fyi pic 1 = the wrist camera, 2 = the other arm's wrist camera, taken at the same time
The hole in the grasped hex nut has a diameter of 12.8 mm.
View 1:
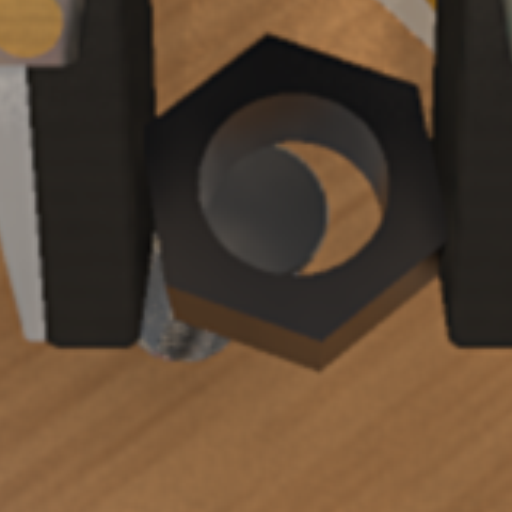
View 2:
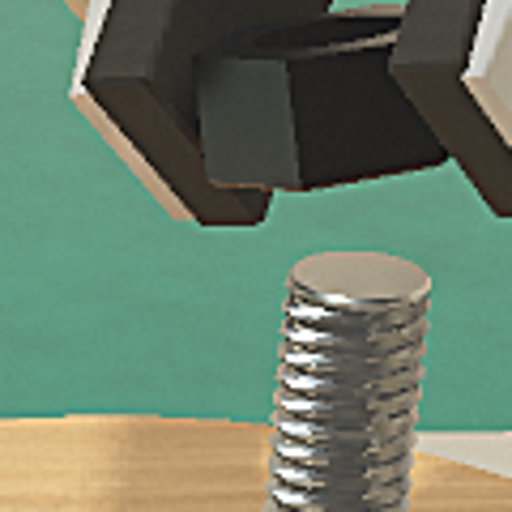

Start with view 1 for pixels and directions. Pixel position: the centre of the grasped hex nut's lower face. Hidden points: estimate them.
[293, 225]
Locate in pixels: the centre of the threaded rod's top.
[260, 208]
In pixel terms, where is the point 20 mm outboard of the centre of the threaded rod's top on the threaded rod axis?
[325, 129]
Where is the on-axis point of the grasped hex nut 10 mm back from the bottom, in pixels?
[293, 183]
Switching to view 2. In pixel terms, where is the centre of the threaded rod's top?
[360, 274]
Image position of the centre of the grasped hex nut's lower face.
[347, 158]
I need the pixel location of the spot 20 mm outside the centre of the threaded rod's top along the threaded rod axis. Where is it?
[384, 35]
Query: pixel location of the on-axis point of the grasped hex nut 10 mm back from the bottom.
[332, 34]
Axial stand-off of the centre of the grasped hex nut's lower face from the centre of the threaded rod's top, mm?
10.9 mm
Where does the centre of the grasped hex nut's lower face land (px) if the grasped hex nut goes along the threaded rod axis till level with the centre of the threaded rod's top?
[334, 290]
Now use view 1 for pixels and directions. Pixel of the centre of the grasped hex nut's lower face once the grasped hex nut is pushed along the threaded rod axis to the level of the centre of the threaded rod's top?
[260, 262]
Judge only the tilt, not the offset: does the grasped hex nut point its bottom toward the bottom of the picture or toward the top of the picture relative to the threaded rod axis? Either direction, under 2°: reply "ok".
ok
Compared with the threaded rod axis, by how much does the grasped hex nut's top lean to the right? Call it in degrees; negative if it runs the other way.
-14
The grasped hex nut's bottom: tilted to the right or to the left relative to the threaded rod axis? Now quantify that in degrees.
14° right
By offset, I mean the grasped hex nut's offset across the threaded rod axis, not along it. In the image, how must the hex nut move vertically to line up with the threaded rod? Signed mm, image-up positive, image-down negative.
+4.3 mm
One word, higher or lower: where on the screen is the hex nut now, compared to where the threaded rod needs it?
lower
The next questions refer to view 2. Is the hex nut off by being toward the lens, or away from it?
Toward the lens, 3.9 mm.
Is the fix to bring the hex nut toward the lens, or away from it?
Away from the lens, 3.9 mm.
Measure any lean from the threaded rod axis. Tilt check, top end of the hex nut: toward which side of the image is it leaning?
Left
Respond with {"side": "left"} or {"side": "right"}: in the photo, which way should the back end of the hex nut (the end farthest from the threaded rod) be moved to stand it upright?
{"side": "right"}
